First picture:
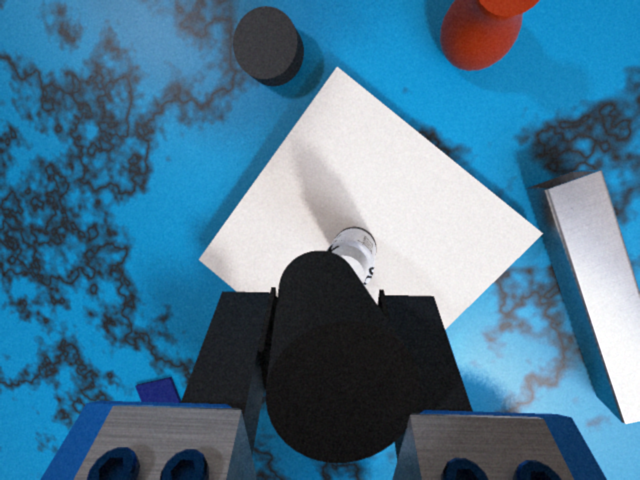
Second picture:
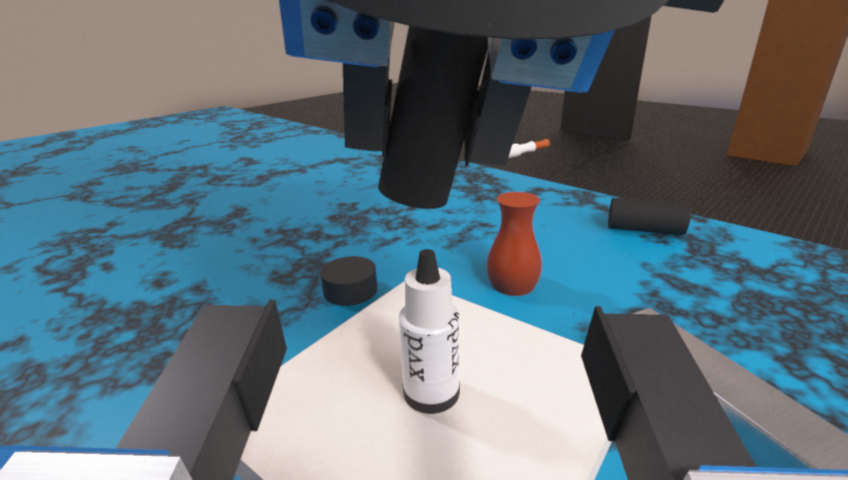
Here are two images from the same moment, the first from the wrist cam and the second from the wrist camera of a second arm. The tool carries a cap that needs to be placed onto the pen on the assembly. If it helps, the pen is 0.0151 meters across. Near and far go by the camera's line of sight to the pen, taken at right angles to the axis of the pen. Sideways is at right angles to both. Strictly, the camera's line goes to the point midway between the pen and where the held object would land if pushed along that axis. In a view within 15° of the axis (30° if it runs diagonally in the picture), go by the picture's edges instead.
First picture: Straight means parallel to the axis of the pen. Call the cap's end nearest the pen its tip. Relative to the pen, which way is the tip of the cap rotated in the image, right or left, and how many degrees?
Left, 13 degrees

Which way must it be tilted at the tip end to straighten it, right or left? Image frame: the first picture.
right

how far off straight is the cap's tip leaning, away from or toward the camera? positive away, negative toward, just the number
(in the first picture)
+6°

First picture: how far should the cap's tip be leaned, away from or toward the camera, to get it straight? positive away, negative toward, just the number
-6°

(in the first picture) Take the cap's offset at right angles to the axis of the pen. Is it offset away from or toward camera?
Toward

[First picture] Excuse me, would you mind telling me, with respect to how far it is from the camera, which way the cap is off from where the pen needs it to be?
Too near the camera

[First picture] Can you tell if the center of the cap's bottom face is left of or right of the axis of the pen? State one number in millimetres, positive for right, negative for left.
-4.7

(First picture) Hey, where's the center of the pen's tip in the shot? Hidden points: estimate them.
(340, 284)

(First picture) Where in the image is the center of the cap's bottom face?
(318, 289)

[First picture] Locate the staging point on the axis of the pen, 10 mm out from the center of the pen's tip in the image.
(335, 295)

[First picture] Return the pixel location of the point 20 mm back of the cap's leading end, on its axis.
(326, 321)

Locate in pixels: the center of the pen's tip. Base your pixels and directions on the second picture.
(426, 252)

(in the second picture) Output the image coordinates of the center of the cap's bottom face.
(412, 194)

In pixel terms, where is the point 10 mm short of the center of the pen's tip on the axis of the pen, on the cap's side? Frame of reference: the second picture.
(425, 221)

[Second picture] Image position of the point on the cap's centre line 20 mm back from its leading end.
(428, 124)

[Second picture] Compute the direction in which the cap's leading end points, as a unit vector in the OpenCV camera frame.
[-0.22, 0.88, 0.42]

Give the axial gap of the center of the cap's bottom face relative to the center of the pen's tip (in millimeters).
16.7

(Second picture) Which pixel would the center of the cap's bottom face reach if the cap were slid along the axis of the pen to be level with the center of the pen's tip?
(415, 247)

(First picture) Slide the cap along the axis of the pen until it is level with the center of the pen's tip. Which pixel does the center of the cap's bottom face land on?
(328, 271)

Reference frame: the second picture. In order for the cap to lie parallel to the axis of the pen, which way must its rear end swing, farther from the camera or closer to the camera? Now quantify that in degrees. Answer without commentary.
0°

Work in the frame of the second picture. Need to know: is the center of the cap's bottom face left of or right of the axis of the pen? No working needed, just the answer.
Left

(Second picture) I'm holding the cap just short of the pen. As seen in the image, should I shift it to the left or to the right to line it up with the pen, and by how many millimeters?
To the right, 3.4 mm

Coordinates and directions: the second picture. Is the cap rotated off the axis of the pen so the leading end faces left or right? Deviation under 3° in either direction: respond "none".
Left

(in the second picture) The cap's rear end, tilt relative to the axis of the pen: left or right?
Right
